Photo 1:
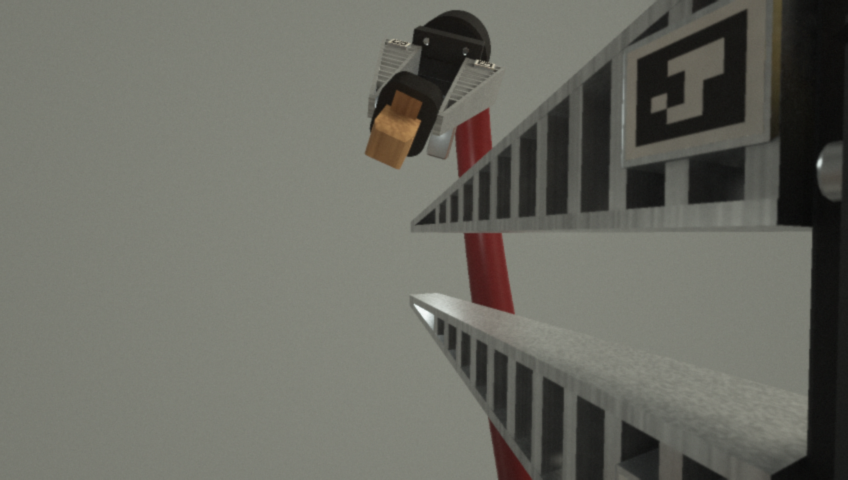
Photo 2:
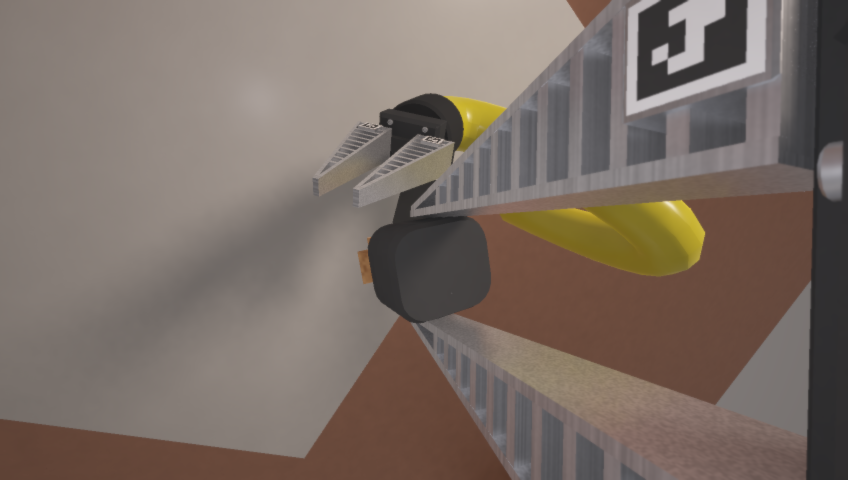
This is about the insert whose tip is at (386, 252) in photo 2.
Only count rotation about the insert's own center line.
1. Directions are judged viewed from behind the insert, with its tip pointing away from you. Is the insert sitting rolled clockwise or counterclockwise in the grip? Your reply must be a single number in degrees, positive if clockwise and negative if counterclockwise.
-12
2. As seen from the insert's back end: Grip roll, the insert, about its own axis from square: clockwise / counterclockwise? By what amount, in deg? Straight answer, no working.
Counterclockwise, 12°
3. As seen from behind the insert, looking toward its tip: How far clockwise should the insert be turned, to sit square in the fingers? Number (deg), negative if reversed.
12
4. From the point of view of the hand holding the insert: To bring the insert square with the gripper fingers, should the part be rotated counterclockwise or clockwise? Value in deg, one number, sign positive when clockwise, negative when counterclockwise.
12
